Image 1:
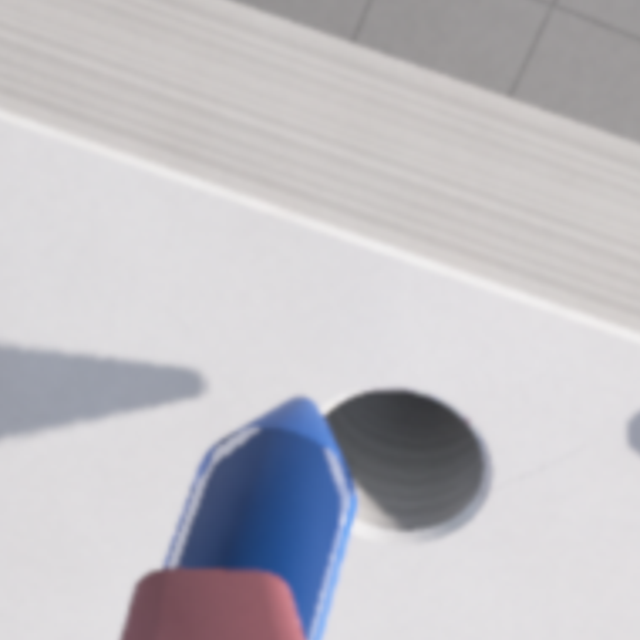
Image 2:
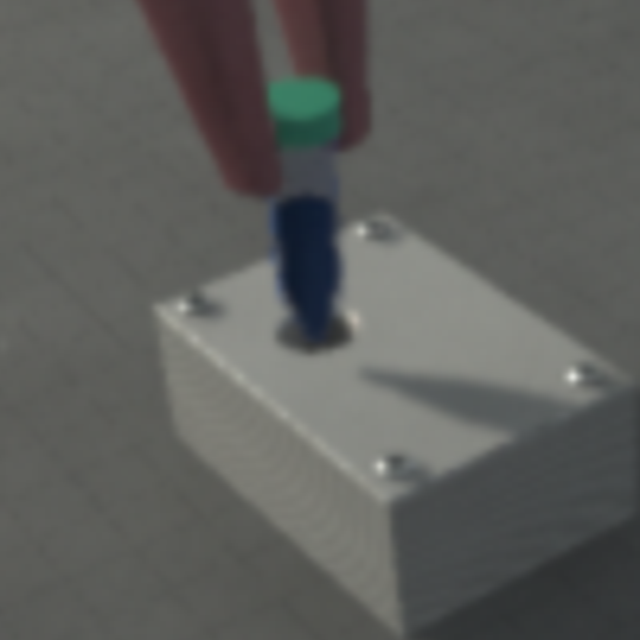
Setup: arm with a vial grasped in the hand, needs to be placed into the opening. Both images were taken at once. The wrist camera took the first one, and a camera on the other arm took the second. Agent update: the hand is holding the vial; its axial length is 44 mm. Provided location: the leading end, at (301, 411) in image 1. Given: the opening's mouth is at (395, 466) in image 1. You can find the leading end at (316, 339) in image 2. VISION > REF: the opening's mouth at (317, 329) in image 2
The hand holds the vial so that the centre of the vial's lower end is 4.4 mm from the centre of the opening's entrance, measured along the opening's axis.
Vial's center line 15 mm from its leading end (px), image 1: (261, 539)
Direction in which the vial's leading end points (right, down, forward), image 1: [0.21, -0.54, 0.82]
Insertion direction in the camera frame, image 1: [0.18, -0.54, 0.82]
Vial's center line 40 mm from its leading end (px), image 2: (296, 124)
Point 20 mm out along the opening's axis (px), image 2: (305, 227)
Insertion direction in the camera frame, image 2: [0.00, 0.78, 0.63]
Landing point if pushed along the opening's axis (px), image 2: (318, 361)
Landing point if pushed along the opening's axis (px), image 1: (310, 377)
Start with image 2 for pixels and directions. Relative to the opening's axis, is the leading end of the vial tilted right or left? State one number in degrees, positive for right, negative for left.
-0.9
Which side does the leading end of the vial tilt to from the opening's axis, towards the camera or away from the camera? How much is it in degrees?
Away, 1.2°
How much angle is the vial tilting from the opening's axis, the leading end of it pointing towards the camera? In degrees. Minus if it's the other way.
-1.2
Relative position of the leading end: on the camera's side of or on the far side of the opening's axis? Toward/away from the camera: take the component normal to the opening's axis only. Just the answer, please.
Camera's side
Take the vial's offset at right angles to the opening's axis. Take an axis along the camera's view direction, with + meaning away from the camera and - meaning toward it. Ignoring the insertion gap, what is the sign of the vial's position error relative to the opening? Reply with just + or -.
-
